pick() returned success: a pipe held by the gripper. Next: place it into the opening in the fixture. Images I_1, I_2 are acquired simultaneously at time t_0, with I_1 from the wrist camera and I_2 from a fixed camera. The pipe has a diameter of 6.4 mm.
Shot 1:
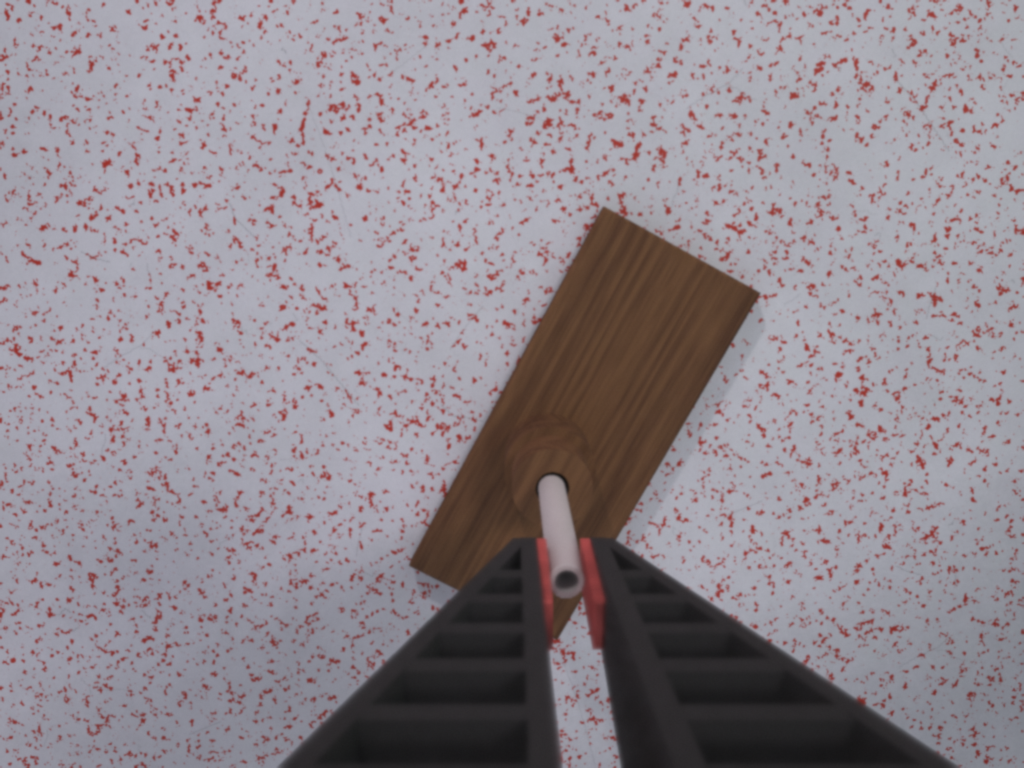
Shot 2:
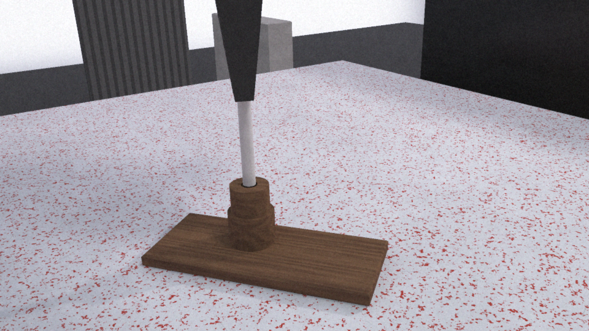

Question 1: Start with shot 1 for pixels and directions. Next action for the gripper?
It's lined up and straight, so slide it straight in.
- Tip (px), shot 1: (551, 488)
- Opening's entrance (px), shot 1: (552, 488)
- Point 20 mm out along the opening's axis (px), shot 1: (556, 515)
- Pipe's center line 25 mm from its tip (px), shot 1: (557, 522)
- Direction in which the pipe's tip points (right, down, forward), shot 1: [0.00, -0.18, 0.98]
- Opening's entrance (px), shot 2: (249, 184)
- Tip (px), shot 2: (249, 183)
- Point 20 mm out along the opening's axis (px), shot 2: (246, 146)
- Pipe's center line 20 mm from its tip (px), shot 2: (246, 145)
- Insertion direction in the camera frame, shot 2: [0.03, 0.92, 0.38]
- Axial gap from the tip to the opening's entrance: 0 mm
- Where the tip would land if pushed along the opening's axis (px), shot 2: (249, 184)
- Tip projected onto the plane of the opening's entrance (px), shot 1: (551, 487)

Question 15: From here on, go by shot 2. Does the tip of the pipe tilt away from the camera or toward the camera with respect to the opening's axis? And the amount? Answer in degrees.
0.1° away

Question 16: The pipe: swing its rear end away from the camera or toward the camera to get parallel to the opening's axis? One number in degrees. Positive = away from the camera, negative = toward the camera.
0.1
